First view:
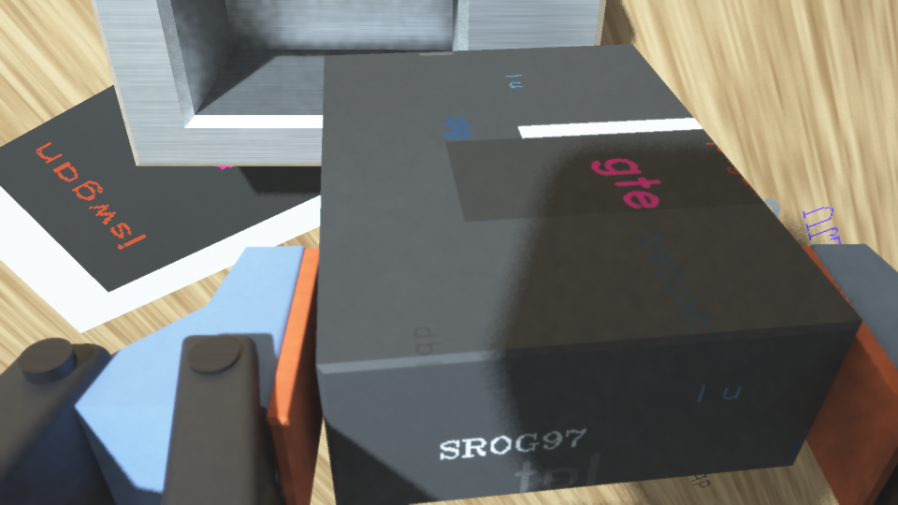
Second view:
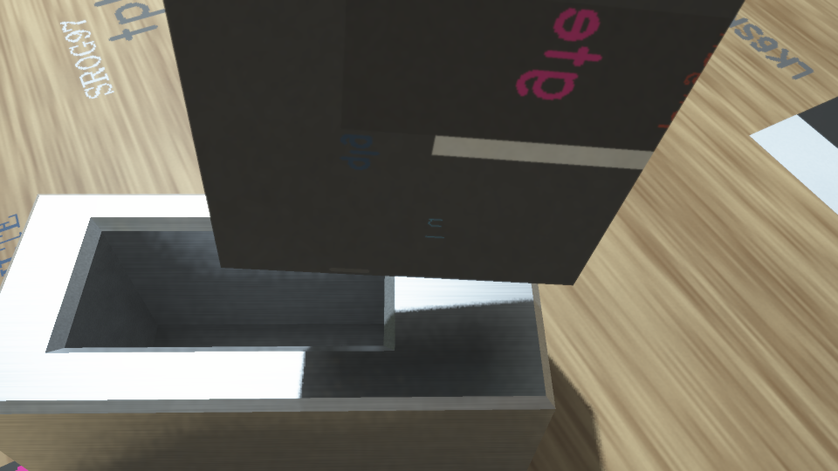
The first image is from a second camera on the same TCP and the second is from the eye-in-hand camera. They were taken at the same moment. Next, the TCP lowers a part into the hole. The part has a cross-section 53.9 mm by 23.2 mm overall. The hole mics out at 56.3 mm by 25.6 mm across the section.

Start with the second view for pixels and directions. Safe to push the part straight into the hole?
Not yet. Swing the part's back end 5 degrees left and 3 degrees farther from the camera, pivoting on its leading end. Shift the part 30.4 mm left and 8.1 mm farther from the camera. Then slide it straight in.

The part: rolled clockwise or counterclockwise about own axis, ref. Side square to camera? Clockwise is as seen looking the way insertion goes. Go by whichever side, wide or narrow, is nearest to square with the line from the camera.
Counterclockwise
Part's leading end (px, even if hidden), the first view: (478, 109)
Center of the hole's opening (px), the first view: (319, 61)
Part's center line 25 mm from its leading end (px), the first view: (503, 181)
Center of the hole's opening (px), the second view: (233, 279)
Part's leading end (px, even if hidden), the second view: (401, 217)
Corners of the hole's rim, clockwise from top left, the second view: (98, 225), (385, 224), (383, 340), (59, 342)
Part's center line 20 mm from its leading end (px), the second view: (416, 133)
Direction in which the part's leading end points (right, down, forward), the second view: [-0.12, 0.57, 0.82]
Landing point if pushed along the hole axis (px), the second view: (401, 283)
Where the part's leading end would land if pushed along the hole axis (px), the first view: (473, 66)
